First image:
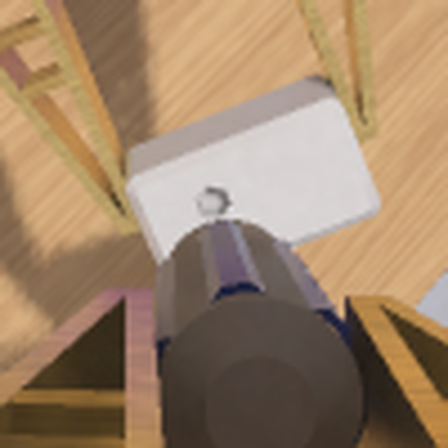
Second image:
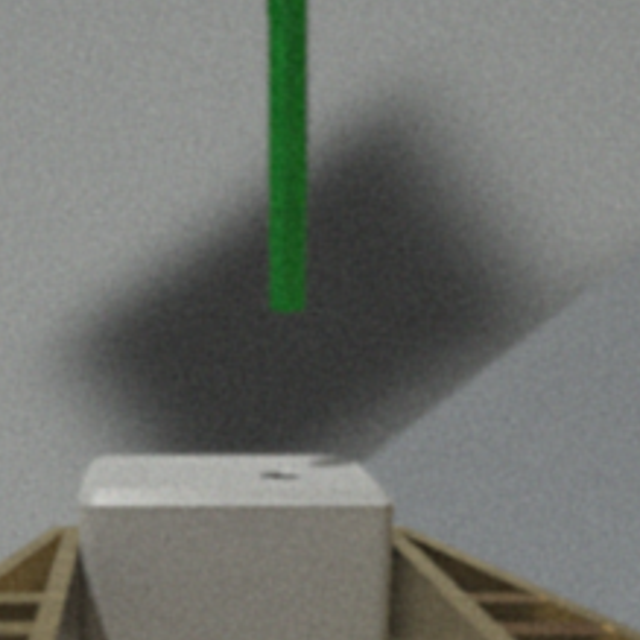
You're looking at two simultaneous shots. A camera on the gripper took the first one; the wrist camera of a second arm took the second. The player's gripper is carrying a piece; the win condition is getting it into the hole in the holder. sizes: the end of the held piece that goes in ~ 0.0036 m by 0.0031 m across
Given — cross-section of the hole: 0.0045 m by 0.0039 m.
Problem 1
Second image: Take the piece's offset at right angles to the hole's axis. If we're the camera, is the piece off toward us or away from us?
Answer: toward us
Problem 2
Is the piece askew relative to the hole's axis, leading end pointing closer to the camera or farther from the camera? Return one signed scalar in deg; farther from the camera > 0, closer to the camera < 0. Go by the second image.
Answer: 13
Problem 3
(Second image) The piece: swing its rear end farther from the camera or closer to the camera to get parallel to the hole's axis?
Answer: Farther
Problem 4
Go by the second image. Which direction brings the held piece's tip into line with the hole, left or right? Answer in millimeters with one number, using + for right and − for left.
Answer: -0.2
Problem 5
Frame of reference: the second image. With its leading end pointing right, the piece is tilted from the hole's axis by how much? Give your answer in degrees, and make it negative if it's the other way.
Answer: 1
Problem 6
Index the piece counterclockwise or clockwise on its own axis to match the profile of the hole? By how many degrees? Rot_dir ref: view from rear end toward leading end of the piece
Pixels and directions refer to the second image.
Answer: Can't tell exactly from this view: probably between 2° clockwise and 35° counterclockwise. A closer look or another angle would help.
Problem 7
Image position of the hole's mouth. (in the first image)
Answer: (213, 204)
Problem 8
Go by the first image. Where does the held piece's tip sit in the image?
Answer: (216, 237)
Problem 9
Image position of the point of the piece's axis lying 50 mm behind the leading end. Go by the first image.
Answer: (232, 299)
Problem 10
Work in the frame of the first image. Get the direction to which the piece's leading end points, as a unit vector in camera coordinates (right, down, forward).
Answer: [0.06, -0.04, 1.00]
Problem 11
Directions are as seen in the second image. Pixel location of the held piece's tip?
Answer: (287, 308)
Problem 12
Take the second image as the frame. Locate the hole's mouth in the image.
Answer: (281, 473)
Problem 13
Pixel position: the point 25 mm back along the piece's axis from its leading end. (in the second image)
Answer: (287, 32)
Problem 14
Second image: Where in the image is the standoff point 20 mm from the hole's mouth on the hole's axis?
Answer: (286, 274)
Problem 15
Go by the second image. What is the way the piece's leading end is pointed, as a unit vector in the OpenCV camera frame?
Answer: [0.06, 0.93, 0.37]
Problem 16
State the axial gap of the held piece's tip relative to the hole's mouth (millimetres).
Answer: 16.8 mm
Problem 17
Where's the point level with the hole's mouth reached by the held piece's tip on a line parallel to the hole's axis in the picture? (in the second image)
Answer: (283, 476)
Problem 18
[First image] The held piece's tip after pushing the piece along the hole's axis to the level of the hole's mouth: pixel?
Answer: (209, 196)
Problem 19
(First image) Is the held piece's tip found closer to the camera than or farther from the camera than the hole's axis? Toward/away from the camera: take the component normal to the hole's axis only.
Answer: Closer
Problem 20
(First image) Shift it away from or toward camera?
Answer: Away
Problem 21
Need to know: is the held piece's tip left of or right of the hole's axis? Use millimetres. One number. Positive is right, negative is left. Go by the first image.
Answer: -0.3
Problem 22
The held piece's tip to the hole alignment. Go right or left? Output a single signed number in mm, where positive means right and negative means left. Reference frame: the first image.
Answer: 0.3
